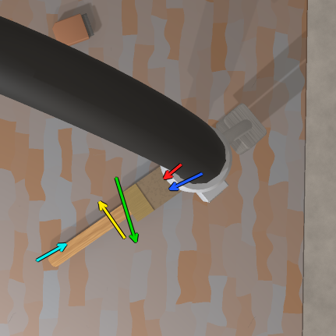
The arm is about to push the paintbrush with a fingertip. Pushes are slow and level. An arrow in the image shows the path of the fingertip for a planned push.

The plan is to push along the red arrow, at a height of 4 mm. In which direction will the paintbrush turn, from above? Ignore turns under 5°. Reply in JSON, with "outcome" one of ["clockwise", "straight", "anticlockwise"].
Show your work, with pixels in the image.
The push goes from (180, 165) to (164, 178).
In the image, it goes mostly left.
The center of mass is at (123, 211).
The push's line passes through the center of mass.
Pushing left, through the center of mass, slides it with almost no turn.
Answer: {"outcome": "straight"}
